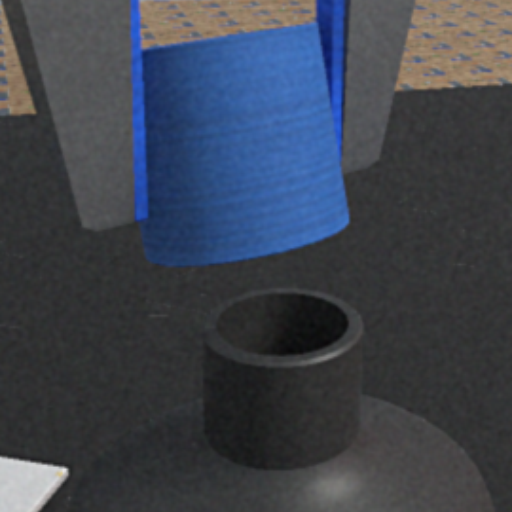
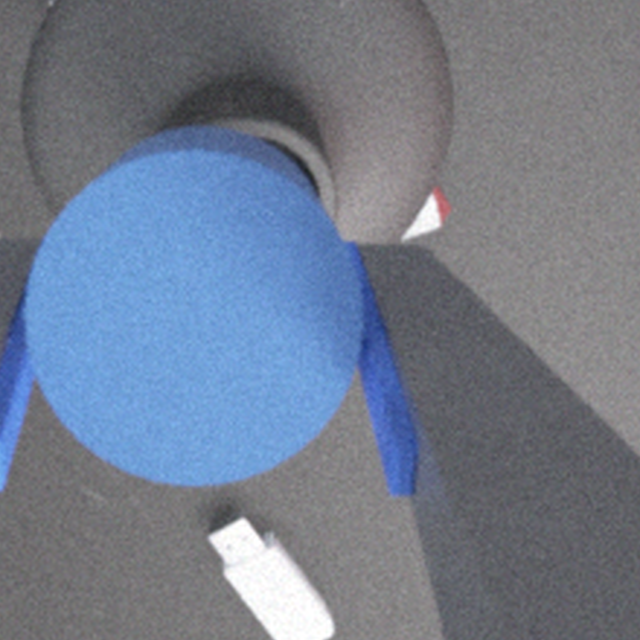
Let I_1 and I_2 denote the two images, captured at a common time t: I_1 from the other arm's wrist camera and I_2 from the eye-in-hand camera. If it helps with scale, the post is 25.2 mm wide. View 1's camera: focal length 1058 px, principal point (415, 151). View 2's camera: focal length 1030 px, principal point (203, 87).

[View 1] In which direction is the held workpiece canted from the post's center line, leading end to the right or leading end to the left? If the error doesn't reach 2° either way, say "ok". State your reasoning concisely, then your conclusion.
Leading end at (249, 237)
30 mm back along its center line: (213, 38)
If it were straight, that would be at (247, 41)
The difference has a component of 35.3 px to the left
At about 7.1 px/mm, that's 35.3 / 7.1 = 5.0 mm
Its tail end leans asin(5.0 / 30) = 10° that way, so its leading end points to the right
=> right

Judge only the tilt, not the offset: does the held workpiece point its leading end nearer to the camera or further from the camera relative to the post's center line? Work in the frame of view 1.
nearer

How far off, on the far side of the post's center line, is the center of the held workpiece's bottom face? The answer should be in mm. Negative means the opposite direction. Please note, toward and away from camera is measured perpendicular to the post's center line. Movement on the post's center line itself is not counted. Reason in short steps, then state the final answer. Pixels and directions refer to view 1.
View 1: leading end at (249, 237), post at (283, 322)
View 2: leading end at (203, 253), post at (244, 207)
Let g be the gap along the axis, d the offset away from view 1's camera, and s the offset to the right in view 1
s ≈ -5.1 mm
In view 1 it looks 12.6 mm out along the axis: 0.88 g + 0.47 d + 0.01 s = 12.6
In view 2 it looks 5.0 mm out along the axis: 0.41 g - 0.72 d + 0.56 s = 5.0
Solving: g = 15.5 mm, d = -2.1 mm
=> -2.1

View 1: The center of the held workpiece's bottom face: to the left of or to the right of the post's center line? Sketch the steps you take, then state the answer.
Leading end at (249, 237), post at (283, 322)
Gap along the axis ≈ 15.5 mm
Pushed straight on, it lands at (249, 330)
Its miss has a component of 33.3 px to the left
Scale that way ≈ 6.49 px/mm
Offset = 33.3 / 6.49 = 5.1 mm
=> left
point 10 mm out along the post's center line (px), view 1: (283, 264)
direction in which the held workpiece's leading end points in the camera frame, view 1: [0.15, 0.98, 0.14]
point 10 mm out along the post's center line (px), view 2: (247, 240)
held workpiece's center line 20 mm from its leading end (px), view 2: (197, 292)
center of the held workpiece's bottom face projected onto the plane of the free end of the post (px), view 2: (203, 200)
